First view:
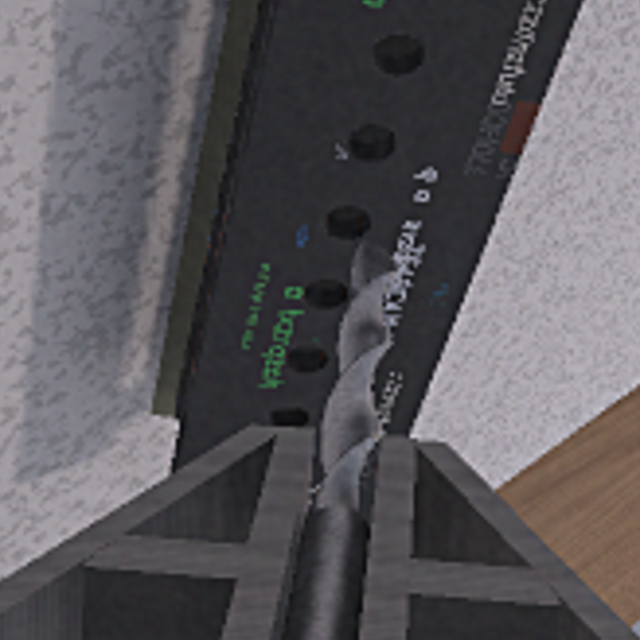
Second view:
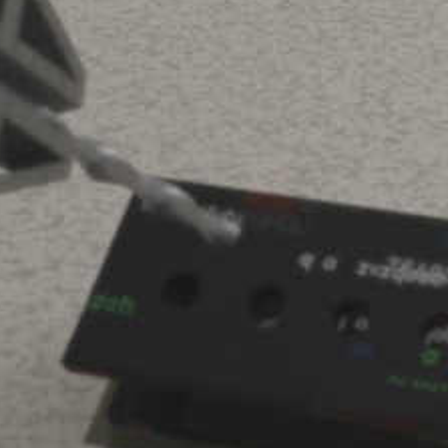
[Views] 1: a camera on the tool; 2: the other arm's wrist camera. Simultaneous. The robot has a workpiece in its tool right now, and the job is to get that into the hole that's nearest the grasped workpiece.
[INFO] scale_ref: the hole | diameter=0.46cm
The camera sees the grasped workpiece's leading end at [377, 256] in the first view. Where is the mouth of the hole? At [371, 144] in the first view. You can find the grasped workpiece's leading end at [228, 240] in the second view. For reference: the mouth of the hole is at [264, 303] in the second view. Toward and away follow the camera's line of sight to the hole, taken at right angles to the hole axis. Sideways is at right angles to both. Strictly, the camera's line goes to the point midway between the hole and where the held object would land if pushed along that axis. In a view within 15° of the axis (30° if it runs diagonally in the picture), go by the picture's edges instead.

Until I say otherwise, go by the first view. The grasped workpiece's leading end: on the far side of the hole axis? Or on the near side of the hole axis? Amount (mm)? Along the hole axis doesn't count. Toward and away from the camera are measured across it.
Far side, 0.2 mm
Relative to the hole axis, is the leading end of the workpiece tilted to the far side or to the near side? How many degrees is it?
Far side, 20 deg
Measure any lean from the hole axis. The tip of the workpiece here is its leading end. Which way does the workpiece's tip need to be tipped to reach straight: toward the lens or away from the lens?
Toward the lens, by 20°.
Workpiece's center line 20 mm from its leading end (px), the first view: [354, 413]
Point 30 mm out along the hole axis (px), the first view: [388, 443]
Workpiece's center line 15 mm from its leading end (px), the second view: [134, 182]
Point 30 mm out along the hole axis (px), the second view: [171, 149]
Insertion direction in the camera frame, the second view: [0.17, 0.44, 0.88]
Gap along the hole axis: 13.2 mm
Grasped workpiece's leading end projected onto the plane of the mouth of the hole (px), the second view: [266, 303]
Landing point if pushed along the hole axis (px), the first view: [371, 145]
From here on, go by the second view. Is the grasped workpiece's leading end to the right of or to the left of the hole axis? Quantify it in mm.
Right, 0.2 mm
